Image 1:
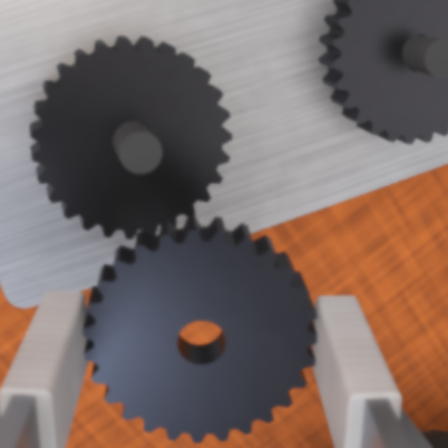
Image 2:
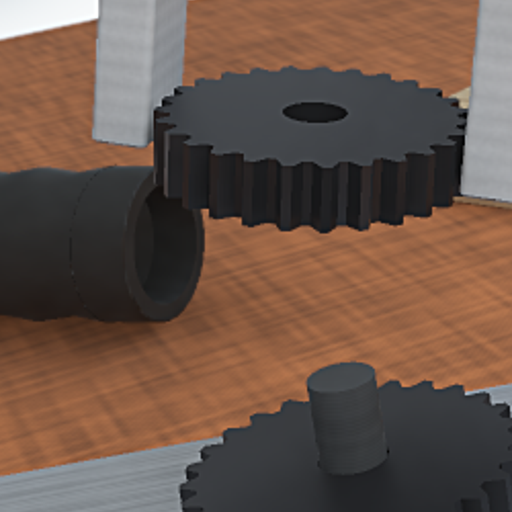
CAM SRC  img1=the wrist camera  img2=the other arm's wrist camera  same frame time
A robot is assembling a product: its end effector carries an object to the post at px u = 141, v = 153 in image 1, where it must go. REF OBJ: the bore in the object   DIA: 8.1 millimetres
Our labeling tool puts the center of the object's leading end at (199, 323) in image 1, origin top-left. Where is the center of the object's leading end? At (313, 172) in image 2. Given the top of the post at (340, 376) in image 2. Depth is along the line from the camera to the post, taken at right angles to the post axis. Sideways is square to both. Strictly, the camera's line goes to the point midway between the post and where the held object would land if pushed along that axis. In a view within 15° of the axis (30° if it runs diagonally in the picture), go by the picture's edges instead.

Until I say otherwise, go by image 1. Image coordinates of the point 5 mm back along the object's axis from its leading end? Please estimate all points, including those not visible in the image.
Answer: (200, 335)

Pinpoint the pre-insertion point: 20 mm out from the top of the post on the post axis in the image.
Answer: (161, 181)

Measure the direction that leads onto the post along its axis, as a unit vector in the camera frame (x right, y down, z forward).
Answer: [-0.33, -0.19, 0.93]

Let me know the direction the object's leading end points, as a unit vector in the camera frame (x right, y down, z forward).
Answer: [-0.14, -0.19, 0.97]

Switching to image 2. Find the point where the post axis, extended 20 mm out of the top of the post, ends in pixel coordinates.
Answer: (313, 208)

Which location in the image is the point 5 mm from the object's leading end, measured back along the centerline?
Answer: (314, 135)

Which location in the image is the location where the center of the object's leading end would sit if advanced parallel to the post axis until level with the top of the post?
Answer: (331, 287)

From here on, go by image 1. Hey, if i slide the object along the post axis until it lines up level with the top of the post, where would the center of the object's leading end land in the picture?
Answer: (181, 290)

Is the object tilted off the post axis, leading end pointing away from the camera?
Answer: Yes

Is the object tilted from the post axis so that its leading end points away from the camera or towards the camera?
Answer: Away

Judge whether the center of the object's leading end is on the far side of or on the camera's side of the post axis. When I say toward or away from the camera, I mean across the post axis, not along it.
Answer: Far side

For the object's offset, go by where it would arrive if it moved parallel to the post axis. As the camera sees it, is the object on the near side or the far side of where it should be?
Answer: the far side
